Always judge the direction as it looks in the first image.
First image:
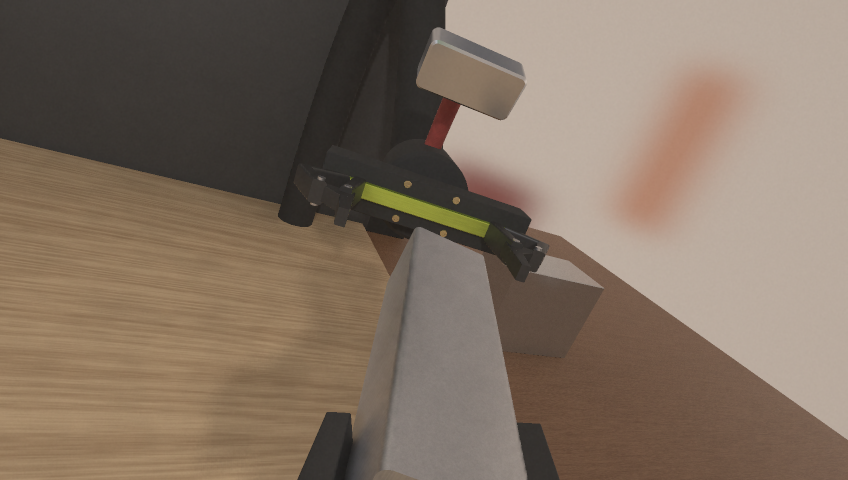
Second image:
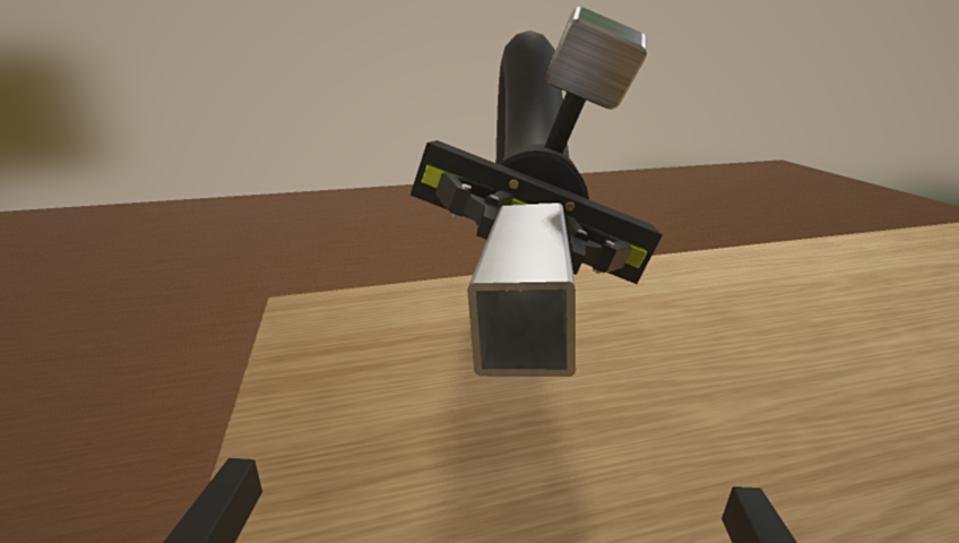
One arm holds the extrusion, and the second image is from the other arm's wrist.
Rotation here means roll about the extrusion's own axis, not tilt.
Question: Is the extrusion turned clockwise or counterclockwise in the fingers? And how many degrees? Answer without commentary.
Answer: clockwise, 24 degrees
